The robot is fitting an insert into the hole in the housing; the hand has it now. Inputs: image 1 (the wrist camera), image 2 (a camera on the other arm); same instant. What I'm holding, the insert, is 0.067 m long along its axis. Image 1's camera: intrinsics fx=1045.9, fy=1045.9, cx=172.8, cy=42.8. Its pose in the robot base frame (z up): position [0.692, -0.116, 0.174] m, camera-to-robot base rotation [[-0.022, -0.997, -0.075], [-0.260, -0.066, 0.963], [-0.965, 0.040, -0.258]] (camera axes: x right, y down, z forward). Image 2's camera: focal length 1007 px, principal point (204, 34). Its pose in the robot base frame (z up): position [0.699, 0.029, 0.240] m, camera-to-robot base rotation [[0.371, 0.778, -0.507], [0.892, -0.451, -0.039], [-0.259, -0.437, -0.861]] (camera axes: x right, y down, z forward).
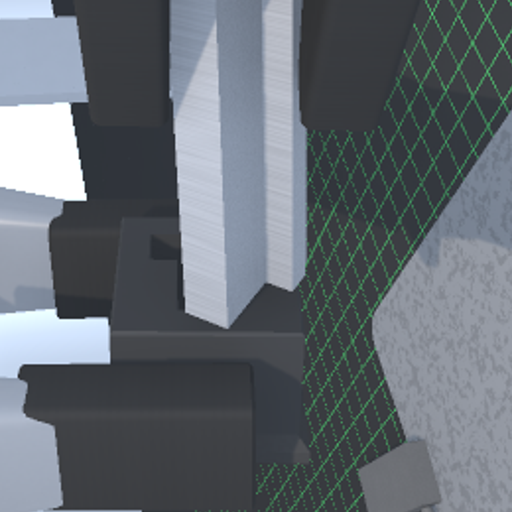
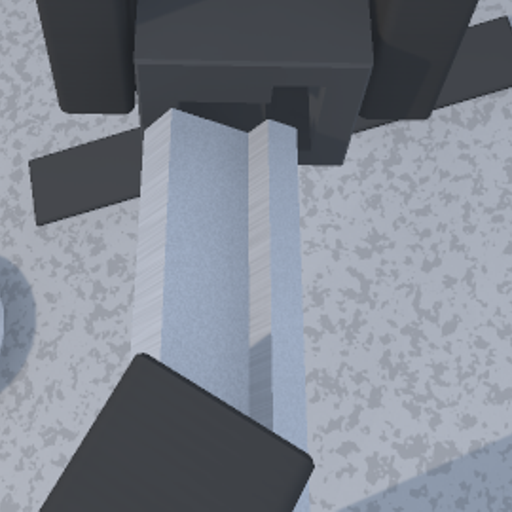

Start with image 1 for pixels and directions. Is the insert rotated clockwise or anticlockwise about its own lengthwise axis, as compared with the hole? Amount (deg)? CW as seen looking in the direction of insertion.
clockwise, 31.1°
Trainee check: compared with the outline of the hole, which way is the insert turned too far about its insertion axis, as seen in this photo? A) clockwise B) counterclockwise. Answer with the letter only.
A
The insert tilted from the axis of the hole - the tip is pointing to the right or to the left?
right
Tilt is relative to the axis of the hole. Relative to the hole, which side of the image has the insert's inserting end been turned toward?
Right
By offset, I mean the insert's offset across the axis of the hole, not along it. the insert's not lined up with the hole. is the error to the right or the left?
to the right
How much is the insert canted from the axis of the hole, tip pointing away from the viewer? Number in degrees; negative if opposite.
0.4
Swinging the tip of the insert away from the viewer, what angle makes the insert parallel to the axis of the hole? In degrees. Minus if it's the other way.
-0.4
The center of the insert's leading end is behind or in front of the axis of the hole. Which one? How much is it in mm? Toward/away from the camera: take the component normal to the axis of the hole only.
in front, 4.2 mm
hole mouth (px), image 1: (206, 270)
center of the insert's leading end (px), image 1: (233, 288)
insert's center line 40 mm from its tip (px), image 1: (225, 30)
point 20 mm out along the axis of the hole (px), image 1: (207, 152)
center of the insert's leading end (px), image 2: (210, 136)
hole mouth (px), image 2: (248, 119)
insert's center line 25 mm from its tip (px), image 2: (206, 342)
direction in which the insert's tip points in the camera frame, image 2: [0.02, -0.82, 0.57]
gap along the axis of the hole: 0.5 mm
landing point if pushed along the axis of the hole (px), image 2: (210, 133)
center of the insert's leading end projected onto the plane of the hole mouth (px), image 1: (233, 290)
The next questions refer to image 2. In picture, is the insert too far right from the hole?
No
